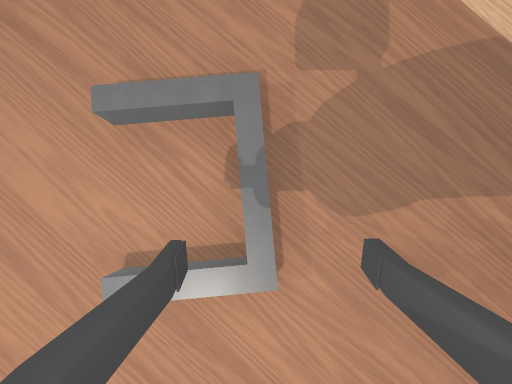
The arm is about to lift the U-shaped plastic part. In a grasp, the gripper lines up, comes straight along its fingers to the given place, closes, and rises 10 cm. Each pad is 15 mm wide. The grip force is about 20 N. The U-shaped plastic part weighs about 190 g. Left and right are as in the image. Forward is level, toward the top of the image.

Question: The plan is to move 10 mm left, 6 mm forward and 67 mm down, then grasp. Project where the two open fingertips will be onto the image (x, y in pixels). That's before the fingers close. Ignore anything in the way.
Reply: [196, 230] and [309, 229]

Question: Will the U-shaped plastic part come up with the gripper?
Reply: Yes.

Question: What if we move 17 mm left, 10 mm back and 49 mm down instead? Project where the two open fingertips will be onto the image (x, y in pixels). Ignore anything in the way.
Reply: [178, 258] and [304, 256]

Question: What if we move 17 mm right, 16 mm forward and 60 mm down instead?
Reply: [233, 216] and [350, 215]
